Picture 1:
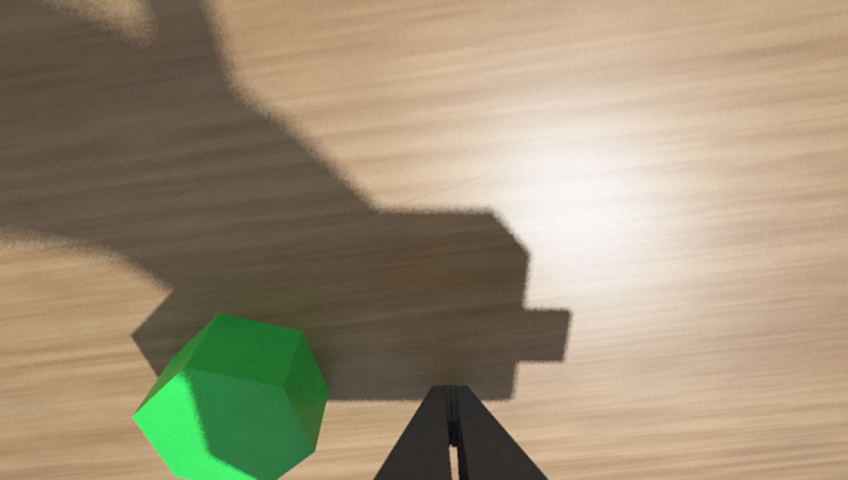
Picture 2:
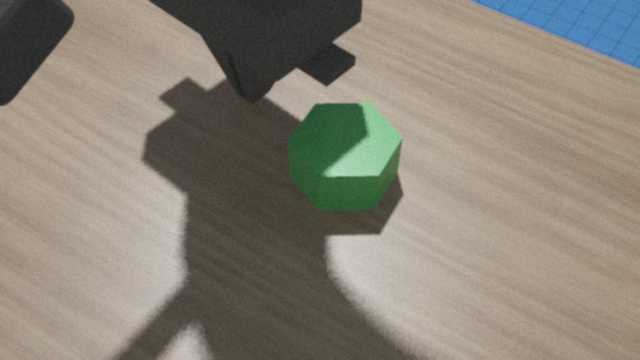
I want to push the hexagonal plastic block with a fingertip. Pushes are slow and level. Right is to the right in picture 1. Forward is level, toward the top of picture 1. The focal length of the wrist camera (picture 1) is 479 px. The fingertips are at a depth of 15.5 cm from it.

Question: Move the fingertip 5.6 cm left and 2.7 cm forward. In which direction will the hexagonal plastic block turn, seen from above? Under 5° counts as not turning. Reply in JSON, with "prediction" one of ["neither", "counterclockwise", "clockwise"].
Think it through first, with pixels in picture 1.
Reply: The push goes from (448, 397) to (263, 332).
In picture 1, it goes mostly left.
The center of mass is at (239, 402). Projected to the push's height, it's at (247, 385).
The push's line passes above the center of mass.
Pushing left, above the center of mass, turns it counterclockwise.
Answer: {"prediction": "counterclockwise"}

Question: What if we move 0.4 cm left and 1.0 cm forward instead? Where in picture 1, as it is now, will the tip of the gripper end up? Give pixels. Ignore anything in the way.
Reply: (437, 373)

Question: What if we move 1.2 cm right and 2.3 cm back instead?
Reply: (483, 446)
